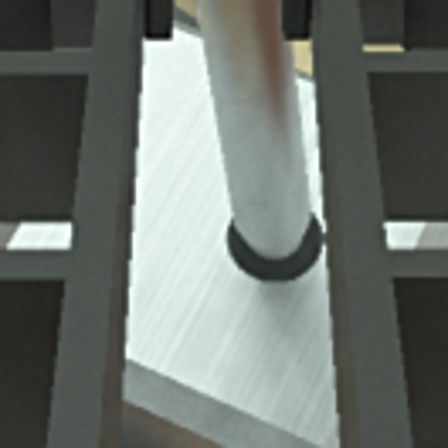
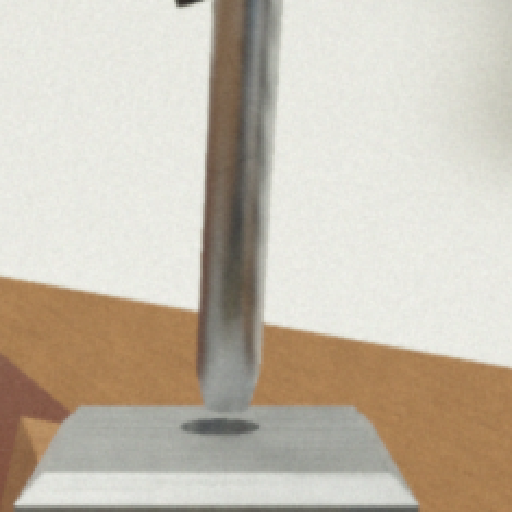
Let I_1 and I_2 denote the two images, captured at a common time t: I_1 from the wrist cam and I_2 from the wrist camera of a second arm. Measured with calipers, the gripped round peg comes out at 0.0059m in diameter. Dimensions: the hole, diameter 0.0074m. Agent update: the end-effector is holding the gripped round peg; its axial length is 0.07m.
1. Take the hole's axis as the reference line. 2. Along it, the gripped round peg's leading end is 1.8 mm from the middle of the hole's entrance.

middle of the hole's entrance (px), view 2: [219, 426]
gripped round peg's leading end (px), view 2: [226, 407]
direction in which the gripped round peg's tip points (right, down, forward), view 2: [-0.05, 0.93, 0.36]
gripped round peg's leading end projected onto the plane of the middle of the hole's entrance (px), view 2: [226, 426]
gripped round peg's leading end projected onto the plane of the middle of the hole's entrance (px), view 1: [274, 246]
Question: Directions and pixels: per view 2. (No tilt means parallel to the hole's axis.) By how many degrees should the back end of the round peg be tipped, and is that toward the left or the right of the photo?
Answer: 3°, toward the left.
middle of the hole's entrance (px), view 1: [274, 238]
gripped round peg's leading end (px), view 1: [275, 233]
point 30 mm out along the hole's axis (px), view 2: [219, 79]
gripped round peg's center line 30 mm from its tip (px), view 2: [244, 57]
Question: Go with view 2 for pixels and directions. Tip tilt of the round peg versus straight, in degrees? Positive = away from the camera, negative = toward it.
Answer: +4°
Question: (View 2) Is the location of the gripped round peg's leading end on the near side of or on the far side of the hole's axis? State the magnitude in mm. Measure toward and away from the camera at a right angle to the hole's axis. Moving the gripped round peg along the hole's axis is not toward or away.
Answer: far side, 0.3 mm
